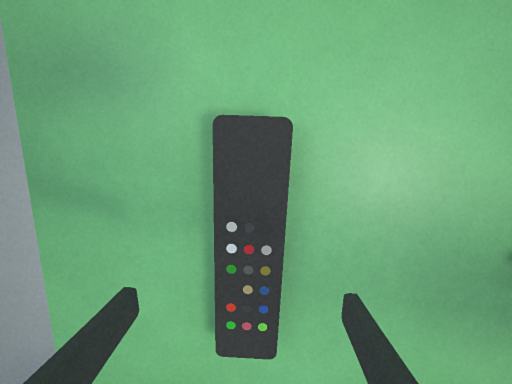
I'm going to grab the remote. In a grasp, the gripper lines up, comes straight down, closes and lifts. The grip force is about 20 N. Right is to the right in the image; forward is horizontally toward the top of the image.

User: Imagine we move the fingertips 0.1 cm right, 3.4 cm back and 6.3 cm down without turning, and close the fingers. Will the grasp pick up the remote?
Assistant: Yes
